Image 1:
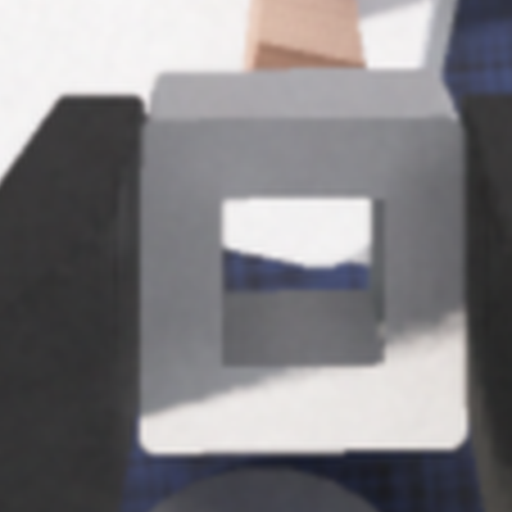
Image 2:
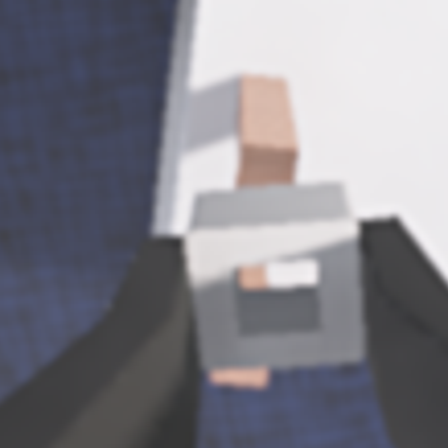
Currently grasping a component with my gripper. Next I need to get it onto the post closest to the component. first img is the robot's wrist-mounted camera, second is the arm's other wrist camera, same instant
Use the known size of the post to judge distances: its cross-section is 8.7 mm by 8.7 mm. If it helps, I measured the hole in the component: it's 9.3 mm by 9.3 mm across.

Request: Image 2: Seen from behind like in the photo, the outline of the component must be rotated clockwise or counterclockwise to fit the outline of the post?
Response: clockwise
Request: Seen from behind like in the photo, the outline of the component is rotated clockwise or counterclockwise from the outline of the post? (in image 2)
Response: counterclockwise
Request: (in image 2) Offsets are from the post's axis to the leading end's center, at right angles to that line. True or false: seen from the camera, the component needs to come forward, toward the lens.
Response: True
